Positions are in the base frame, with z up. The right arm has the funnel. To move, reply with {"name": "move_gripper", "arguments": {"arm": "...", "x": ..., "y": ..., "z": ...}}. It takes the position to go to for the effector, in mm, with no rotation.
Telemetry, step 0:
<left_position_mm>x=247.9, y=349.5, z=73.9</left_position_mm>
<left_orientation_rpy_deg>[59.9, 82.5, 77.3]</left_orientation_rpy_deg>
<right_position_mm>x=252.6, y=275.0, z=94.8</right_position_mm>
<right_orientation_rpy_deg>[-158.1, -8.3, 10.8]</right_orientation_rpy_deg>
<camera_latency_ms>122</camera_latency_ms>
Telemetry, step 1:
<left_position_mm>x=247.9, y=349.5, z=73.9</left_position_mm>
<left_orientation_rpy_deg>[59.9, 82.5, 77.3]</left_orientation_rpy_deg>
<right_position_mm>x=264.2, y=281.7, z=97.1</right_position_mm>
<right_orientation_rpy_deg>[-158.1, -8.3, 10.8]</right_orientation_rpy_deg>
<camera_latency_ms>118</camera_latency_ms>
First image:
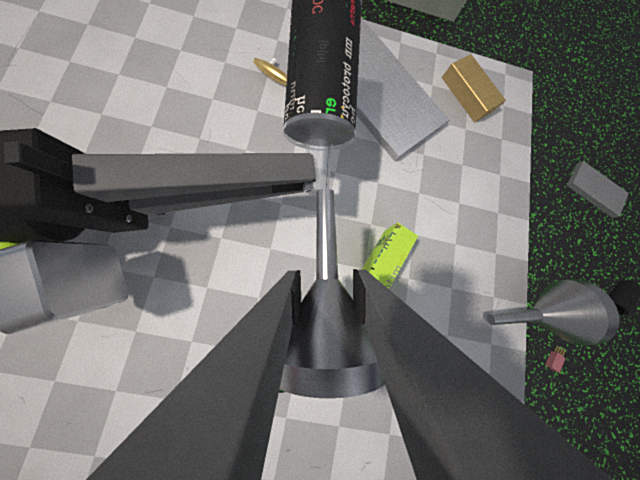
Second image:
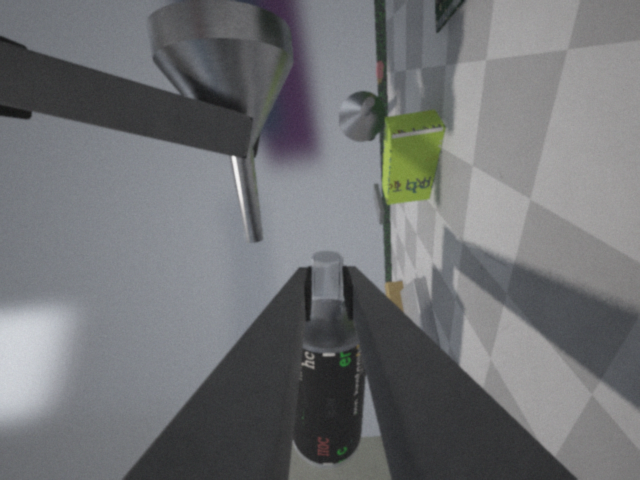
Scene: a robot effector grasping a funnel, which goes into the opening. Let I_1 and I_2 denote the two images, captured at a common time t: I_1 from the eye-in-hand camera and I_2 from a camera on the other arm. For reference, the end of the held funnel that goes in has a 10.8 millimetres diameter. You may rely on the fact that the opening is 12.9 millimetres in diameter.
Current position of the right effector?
x=264.2, y=281.7, z=97.1
